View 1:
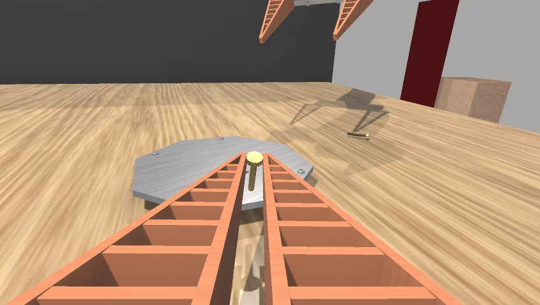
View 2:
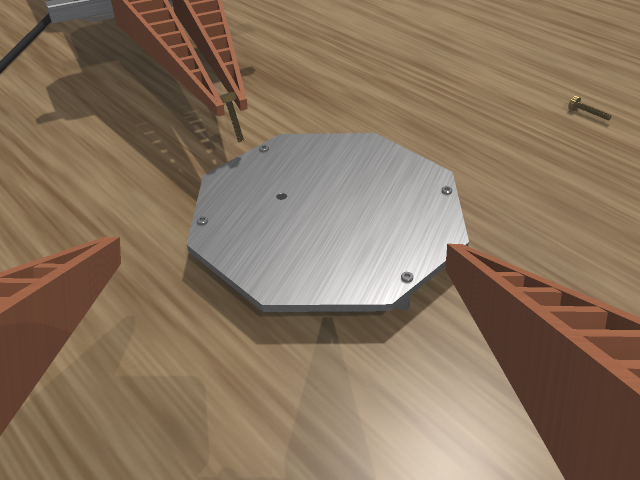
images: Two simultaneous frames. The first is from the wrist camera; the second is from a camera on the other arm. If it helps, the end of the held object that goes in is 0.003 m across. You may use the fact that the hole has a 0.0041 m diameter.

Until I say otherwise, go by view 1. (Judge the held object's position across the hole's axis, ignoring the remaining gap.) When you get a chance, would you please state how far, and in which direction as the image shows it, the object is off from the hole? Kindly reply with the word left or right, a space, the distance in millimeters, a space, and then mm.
right 3.0 mm
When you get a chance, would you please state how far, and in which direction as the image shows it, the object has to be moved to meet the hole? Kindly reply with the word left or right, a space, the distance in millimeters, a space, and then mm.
left 3.0 mm
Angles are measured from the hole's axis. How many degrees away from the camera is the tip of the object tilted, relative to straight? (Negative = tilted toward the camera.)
21°
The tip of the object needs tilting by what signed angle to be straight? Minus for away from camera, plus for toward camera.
+21°
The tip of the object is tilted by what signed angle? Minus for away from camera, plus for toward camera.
-21°
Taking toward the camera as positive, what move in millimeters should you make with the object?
-34.4 mm
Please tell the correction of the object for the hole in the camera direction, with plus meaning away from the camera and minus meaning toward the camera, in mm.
+34.4 mm
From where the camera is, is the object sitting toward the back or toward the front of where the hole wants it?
front
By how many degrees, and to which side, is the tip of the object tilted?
4° to the left
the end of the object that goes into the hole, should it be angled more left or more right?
right
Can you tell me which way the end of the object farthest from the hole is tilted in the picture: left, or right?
Right
